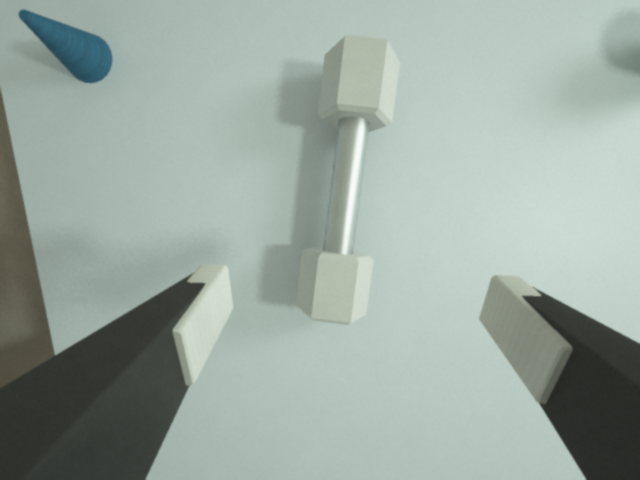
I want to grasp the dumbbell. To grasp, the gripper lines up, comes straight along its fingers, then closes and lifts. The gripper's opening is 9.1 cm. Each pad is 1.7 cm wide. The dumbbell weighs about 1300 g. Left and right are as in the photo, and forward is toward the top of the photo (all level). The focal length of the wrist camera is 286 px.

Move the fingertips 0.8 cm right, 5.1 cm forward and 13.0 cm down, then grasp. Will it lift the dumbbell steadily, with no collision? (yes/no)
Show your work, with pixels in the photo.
Open fingertips: (295, 187) and (409, 190)
Their height above the table: 1.7 cm
Way in: clear.
The fingers overlap it by 2.3 cm from their tips.
Width at the pads: 2.4 cm
Once gripped, the pads press on it head-on.
Weight: about 1300 g
Center of mass: (346, 188)
The pads can hold that.
Answer: yes

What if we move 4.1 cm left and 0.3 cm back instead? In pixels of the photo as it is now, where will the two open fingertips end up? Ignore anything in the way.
(123, 294) and (368, 304)

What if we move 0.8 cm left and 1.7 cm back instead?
(210, 334) and (459, 345)

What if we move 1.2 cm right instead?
(262, 288) and (518, 298)

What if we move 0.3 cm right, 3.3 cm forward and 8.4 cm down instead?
(278, 207) and (419, 211)

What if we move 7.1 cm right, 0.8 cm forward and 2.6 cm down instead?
(408, 258) and (618, 265)

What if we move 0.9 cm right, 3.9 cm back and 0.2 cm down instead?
(257, 387) and (501, 400)

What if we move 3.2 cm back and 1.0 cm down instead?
(241, 359) and (467, 370)

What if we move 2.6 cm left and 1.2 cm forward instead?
(160, 254) and (410, 263)
